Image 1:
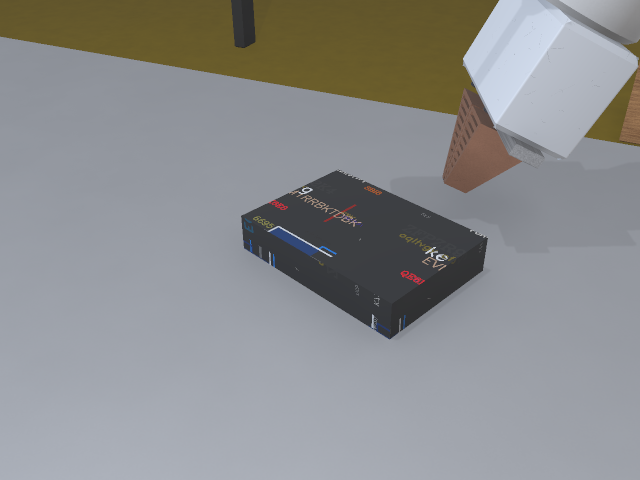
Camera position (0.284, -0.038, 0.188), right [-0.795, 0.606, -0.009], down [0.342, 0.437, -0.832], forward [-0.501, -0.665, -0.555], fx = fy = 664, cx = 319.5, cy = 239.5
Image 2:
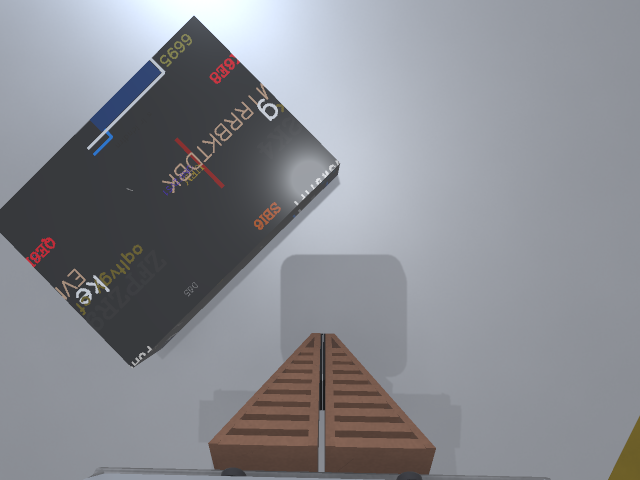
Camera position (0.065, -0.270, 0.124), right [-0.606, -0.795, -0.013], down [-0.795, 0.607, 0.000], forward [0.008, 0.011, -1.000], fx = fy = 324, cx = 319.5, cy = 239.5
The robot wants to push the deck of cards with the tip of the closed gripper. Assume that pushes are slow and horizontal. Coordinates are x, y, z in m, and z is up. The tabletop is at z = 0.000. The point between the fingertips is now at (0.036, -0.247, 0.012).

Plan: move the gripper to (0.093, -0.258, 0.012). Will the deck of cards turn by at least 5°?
Yes

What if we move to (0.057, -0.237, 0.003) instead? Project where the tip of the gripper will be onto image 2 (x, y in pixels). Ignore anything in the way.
(266, 311)

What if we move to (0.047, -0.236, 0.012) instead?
(279, 341)

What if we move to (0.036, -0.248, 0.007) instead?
(325, 342)
